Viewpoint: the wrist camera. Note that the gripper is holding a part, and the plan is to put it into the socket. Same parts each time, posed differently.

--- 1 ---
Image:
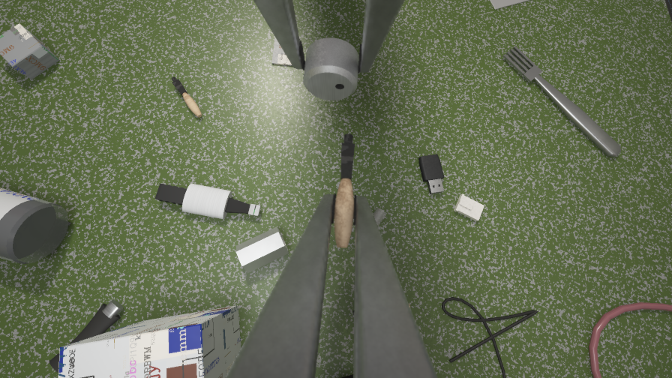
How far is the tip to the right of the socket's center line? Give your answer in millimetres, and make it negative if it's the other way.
5
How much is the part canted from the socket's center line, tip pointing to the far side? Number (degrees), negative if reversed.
0
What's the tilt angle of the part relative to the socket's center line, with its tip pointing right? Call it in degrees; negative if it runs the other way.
0
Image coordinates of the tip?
[348, 135]
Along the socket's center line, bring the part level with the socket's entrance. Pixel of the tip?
[351, 88]

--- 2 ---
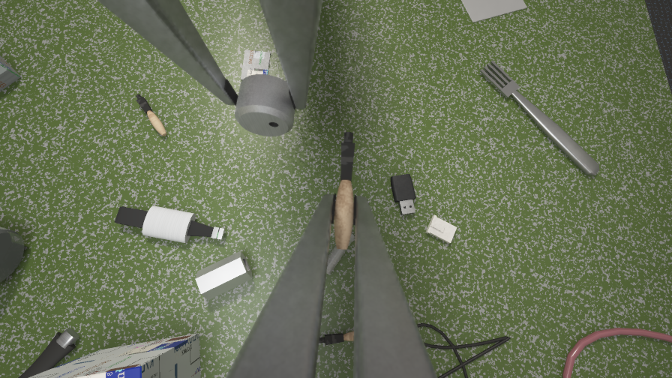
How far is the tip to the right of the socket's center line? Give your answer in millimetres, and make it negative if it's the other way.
31
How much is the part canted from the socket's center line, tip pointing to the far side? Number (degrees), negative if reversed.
-9
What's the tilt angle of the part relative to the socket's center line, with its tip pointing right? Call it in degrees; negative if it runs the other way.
-1
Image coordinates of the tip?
[348, 133]
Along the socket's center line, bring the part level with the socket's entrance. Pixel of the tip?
[349, 127]

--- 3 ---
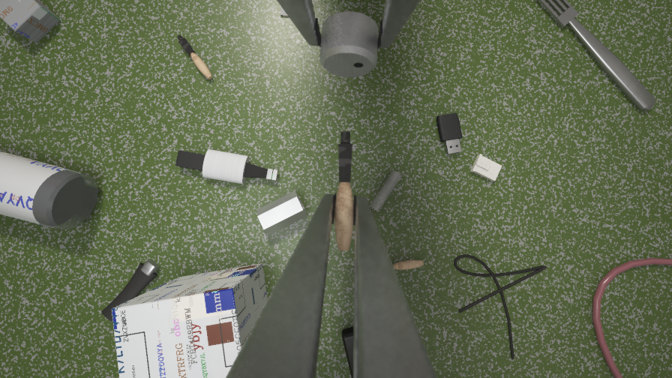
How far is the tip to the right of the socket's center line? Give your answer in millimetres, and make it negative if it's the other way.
-4
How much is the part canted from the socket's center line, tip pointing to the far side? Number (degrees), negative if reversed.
-7
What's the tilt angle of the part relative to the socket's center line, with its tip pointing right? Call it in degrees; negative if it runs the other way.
-2
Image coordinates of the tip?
[345, 132]
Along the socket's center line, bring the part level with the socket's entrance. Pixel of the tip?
[349, 60]

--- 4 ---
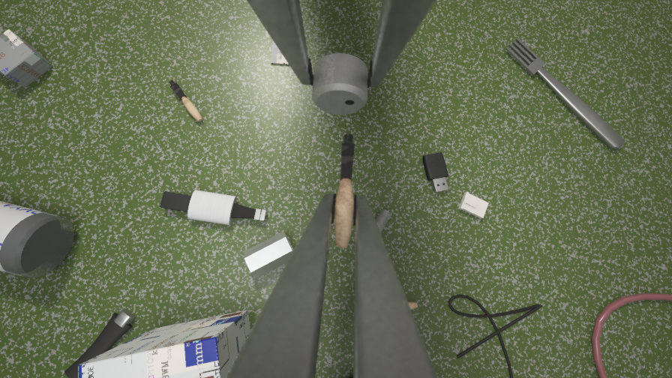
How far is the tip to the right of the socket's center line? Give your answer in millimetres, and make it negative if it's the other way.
0
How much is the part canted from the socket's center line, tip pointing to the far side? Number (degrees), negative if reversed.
3
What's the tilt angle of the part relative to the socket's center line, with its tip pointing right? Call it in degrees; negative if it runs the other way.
2
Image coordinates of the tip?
[348, 135]
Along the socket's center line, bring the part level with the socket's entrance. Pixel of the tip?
[349, 102]

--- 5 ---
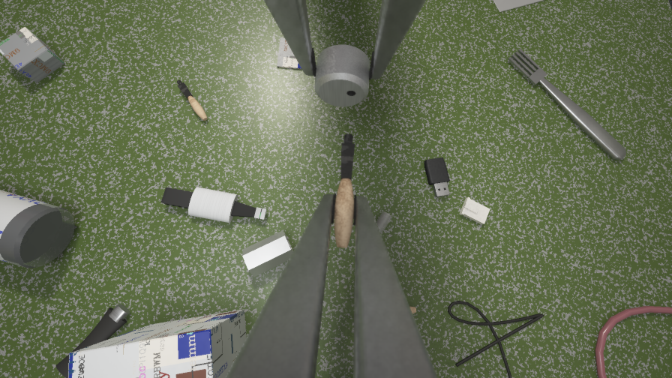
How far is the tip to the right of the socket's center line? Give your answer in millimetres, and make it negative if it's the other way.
0
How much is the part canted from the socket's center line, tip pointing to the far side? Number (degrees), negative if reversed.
0
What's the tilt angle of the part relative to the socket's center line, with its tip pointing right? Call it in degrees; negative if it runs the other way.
0
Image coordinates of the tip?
[348, 135]
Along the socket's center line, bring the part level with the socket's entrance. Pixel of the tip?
[351, 93]

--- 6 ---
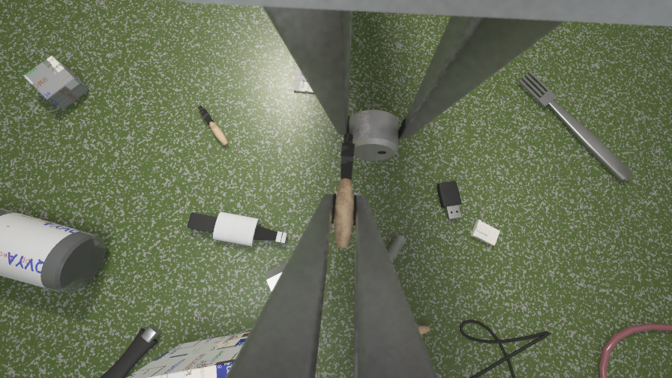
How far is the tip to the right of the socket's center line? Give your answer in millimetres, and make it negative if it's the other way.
-15
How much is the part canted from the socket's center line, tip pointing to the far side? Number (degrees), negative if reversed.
0
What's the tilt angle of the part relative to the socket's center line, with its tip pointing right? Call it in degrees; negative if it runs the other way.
0
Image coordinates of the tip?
[348, 135]
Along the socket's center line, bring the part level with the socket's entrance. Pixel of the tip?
[348, 132]
